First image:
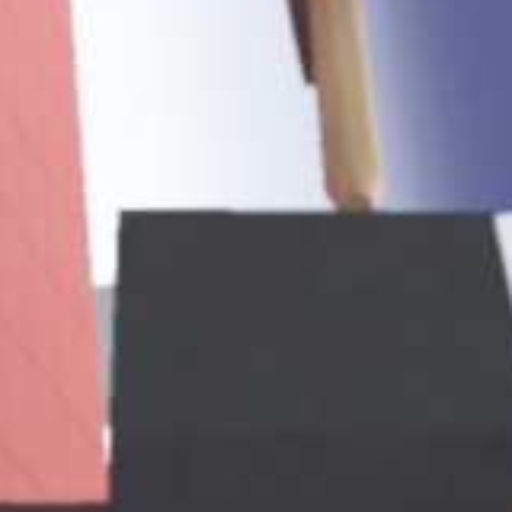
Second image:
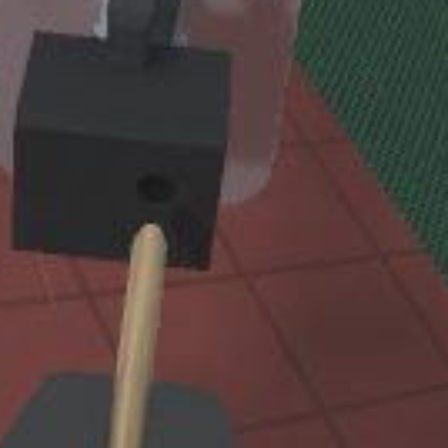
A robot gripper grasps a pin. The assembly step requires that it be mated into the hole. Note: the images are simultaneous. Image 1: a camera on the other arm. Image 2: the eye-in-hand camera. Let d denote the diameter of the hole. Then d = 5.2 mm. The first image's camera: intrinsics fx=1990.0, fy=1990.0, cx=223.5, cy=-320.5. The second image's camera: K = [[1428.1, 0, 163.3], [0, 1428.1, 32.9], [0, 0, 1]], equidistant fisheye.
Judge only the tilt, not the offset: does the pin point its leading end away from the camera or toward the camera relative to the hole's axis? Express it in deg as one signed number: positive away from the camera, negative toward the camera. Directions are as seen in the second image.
1
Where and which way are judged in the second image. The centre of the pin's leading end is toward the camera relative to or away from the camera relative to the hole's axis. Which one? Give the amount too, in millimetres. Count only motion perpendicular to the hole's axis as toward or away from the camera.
1.8 mm toward
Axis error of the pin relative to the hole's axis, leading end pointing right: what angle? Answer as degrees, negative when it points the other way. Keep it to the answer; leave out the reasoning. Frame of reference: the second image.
1
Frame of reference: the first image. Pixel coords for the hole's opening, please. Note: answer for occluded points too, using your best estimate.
(341, 303)
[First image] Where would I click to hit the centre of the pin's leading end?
(355, 207)
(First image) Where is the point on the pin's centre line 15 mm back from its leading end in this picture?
(342, 84)
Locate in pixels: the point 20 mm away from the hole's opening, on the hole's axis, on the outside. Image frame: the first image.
(320, 120)
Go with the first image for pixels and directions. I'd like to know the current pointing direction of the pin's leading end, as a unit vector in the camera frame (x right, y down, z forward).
[0.01, 0.40, -0.92]
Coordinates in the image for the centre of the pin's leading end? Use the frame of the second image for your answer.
(151, 231)
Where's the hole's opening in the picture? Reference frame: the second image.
(156, 190)
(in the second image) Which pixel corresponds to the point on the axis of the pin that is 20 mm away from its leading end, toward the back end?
(137, 346)
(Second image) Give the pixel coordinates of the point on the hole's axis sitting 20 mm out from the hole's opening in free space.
(144, 298)
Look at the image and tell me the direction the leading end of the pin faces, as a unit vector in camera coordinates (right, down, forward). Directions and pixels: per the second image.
[0.07, -0.56, 0.82]
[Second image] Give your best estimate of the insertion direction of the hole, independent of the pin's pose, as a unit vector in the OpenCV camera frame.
[0.07, -0.58, 0.81]
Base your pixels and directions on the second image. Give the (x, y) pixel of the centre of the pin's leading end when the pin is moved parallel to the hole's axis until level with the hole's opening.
(156, 180)
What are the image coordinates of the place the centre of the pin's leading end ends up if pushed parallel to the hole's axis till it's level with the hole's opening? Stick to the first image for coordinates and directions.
(367, 303)
